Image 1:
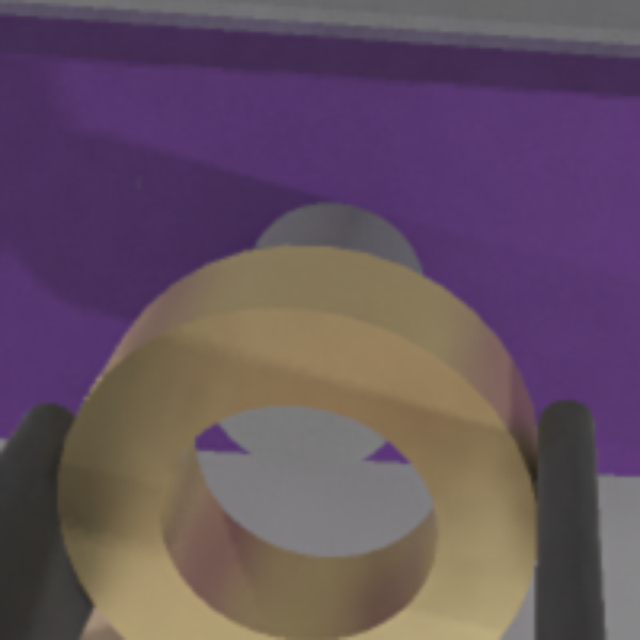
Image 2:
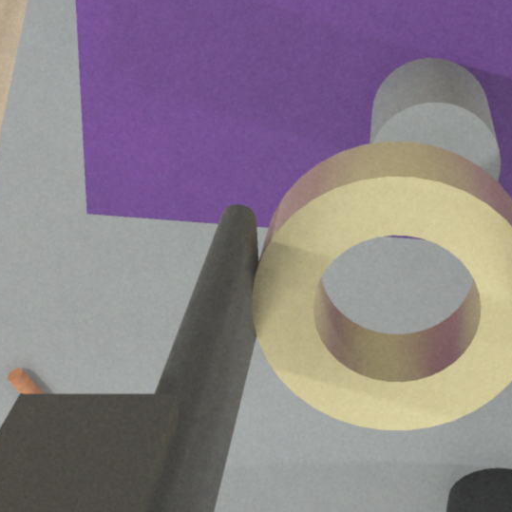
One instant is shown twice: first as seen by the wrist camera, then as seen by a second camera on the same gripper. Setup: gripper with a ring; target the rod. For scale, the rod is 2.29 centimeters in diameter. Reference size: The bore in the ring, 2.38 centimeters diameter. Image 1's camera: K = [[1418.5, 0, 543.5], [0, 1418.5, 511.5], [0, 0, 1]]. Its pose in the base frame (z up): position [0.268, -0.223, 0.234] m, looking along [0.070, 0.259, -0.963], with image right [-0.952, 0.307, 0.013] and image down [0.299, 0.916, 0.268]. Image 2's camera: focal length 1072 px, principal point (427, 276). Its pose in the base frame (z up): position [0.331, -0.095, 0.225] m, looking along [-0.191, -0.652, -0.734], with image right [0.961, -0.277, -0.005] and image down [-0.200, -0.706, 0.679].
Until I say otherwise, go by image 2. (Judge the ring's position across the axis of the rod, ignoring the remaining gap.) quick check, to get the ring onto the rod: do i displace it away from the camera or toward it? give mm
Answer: toward the camera, 6 mm

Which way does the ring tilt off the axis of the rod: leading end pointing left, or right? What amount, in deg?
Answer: 0°

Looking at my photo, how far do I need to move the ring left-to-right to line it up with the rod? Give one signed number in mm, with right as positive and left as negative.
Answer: +7 mm

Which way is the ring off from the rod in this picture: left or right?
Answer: left
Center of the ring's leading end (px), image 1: (322, 451)
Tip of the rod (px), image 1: (304, 383)
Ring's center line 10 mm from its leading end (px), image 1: (306, 505)
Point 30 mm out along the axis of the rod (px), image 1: (257, 525)
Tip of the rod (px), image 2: (434, 166)
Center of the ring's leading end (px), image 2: (397, 267)
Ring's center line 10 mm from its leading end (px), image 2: (397, 298)
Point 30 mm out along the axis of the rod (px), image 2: (440, 238)
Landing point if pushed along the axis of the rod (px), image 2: (397, 199)
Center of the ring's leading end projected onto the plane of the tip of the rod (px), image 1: (356, 332)
